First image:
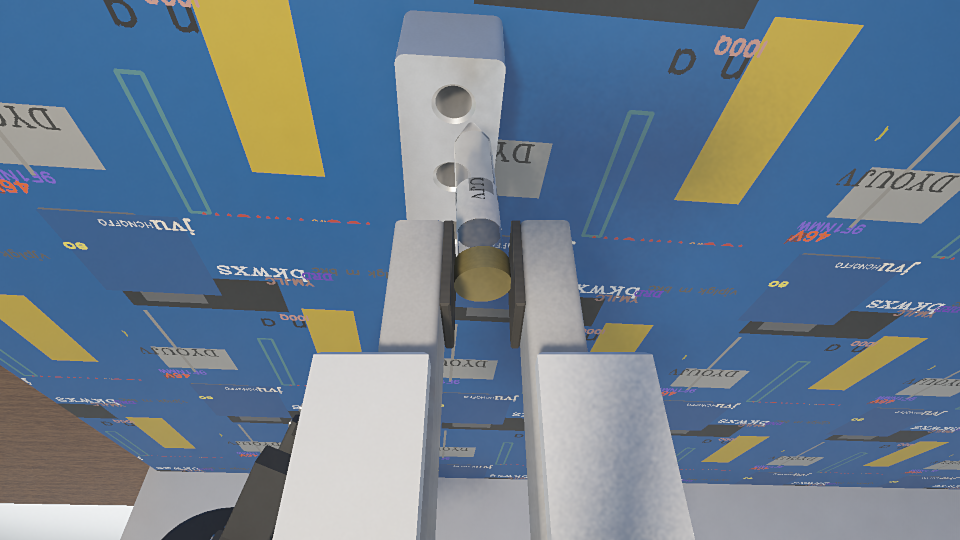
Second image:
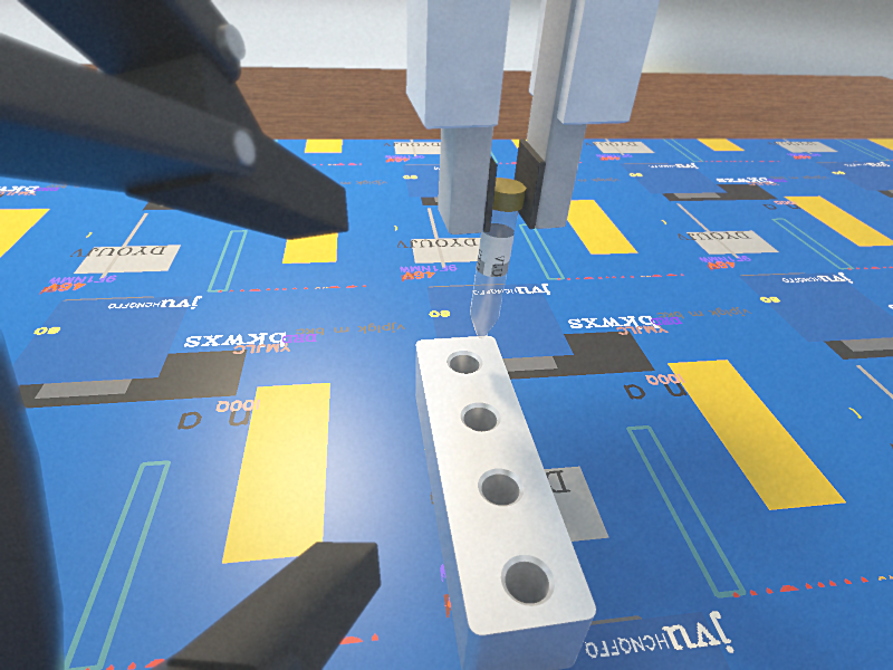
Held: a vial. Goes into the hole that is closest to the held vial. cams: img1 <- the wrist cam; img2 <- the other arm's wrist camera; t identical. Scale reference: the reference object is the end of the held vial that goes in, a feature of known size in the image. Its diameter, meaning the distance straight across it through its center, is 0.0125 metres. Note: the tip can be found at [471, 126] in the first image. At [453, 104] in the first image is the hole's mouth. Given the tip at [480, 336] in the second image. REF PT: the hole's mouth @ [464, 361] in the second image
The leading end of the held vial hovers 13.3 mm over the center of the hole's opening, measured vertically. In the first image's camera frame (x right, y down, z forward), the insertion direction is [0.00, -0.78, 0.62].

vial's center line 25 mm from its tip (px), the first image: [474, 173]
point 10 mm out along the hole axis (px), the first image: [452, 121]
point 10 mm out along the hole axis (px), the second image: [466, 344]
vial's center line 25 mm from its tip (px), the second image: [488, 287]
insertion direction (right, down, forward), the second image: [-0.04, 0.80, 0.60]
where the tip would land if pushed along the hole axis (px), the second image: [478, 360]
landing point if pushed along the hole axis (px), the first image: [471, 104]
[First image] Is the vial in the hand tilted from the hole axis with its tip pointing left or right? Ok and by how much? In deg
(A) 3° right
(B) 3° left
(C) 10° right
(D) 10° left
B
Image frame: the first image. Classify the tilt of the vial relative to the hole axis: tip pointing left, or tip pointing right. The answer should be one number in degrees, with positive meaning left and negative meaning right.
3
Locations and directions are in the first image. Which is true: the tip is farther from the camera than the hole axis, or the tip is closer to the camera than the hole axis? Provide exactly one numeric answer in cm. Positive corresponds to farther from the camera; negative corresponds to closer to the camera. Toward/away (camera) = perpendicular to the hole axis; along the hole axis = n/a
-0.1
